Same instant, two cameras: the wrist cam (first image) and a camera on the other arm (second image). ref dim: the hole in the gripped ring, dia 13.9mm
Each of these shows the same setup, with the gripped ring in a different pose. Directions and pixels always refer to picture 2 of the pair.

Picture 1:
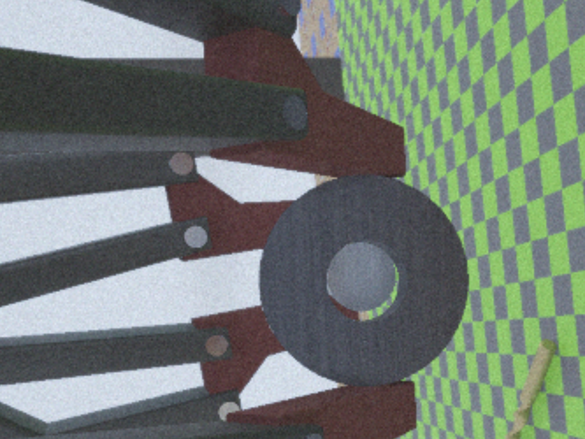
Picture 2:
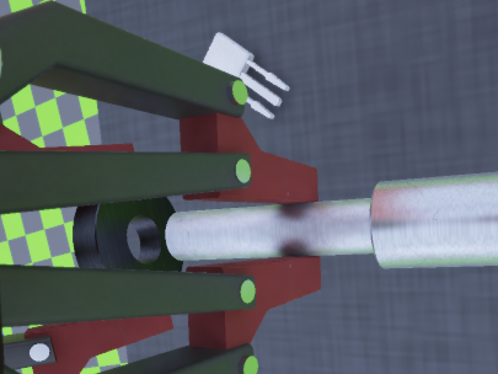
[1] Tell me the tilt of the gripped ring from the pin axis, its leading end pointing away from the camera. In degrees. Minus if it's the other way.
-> -1
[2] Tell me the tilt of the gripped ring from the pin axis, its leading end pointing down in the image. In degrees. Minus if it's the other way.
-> -5

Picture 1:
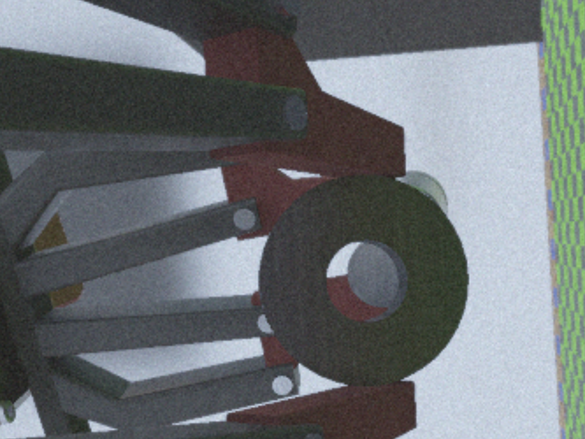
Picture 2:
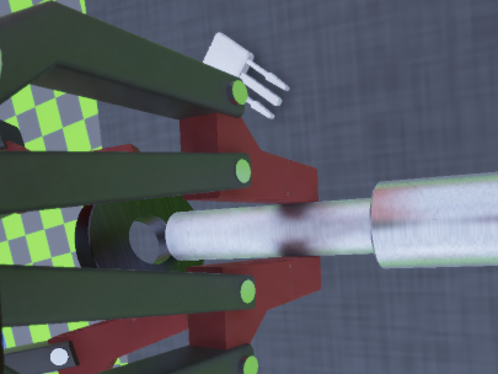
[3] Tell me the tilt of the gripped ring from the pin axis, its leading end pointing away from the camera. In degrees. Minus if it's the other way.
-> -18
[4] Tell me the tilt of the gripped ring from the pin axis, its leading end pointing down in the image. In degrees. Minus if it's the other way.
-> -10

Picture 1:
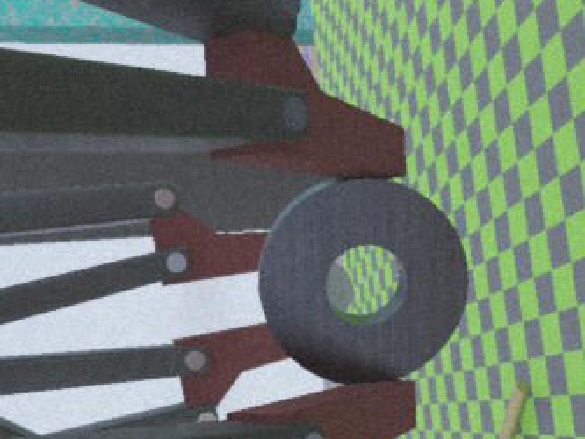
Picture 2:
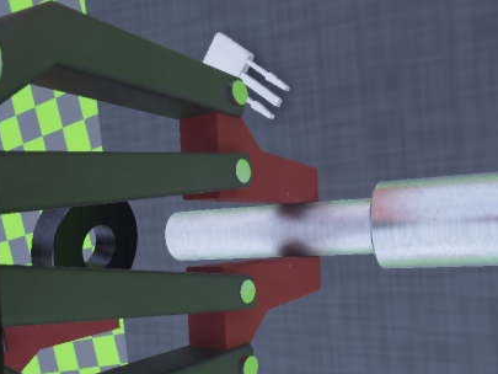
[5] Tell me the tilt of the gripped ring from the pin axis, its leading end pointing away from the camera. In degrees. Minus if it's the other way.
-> +2
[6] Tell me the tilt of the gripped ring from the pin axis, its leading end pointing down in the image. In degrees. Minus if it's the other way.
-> +12

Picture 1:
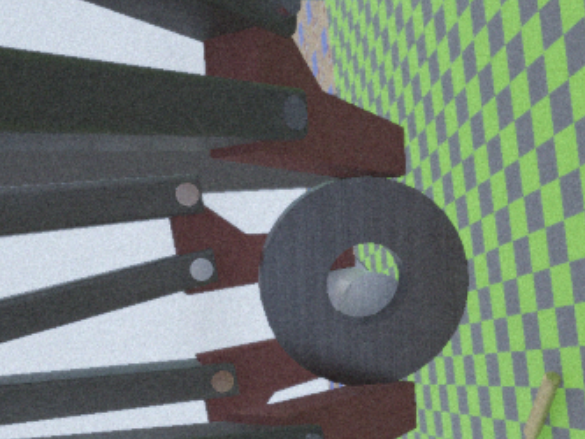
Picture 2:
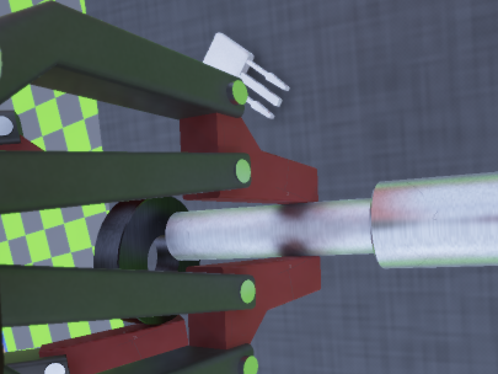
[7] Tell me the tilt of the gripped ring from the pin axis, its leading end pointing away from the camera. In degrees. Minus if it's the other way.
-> 0
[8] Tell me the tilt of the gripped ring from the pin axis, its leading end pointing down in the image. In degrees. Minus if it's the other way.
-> +5

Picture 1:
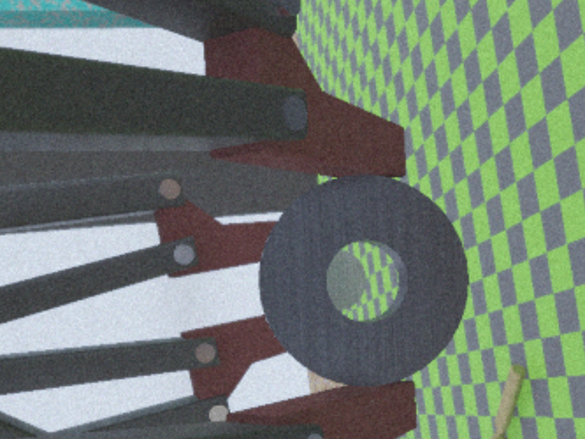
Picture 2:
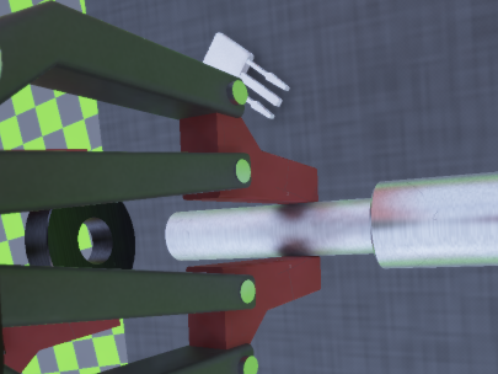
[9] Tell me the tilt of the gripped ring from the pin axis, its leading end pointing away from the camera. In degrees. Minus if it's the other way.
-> +2
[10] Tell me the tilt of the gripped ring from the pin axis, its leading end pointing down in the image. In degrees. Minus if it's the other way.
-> -1

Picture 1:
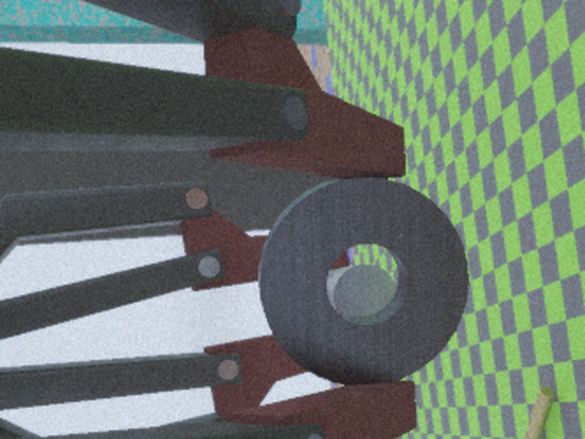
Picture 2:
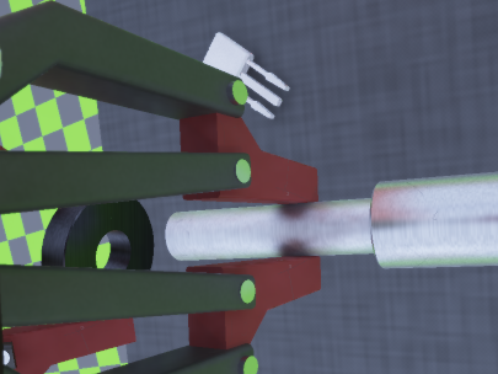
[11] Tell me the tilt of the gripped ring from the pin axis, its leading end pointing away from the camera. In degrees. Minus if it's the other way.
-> +1
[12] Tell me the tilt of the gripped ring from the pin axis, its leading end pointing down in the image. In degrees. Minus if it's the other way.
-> +9
